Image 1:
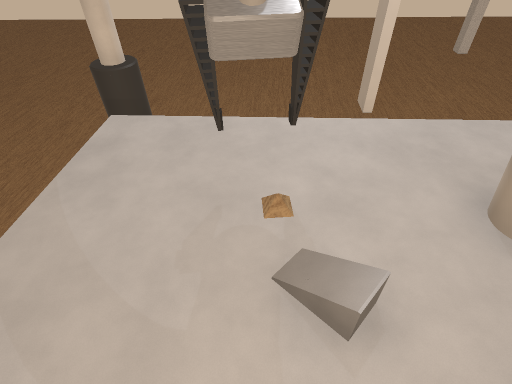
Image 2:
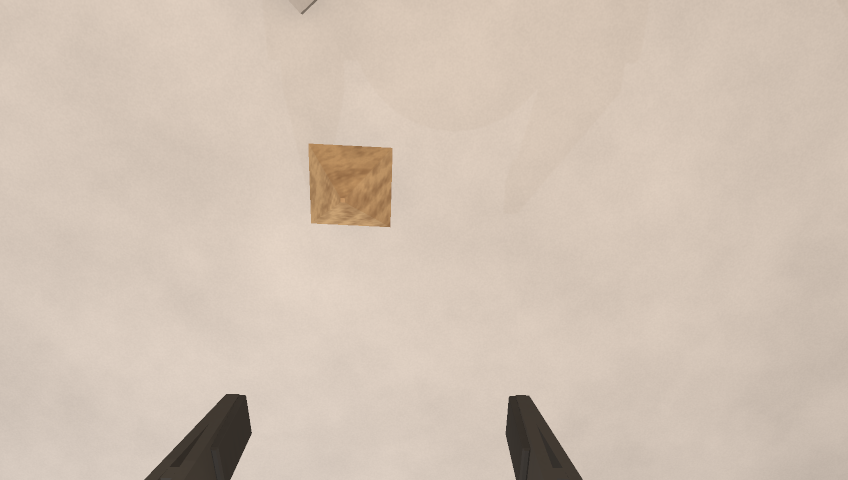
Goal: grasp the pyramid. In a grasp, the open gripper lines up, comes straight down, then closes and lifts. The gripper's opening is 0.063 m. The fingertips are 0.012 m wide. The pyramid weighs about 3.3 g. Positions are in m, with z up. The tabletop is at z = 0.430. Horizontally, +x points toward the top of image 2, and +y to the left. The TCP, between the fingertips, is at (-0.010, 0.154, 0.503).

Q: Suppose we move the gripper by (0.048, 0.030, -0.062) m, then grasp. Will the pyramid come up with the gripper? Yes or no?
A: No
